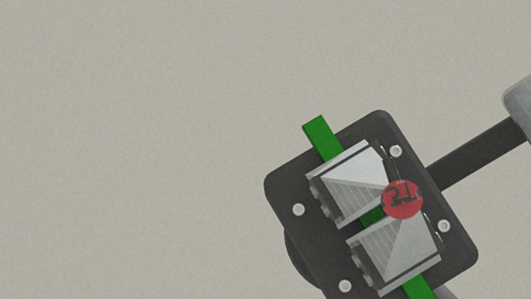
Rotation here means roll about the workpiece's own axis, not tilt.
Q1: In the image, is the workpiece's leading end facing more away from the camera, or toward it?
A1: Toward
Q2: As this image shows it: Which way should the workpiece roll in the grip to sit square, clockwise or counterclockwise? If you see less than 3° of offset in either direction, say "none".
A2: Counterclockwise
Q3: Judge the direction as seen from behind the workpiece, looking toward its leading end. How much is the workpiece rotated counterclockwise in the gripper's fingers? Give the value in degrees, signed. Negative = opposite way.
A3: +15
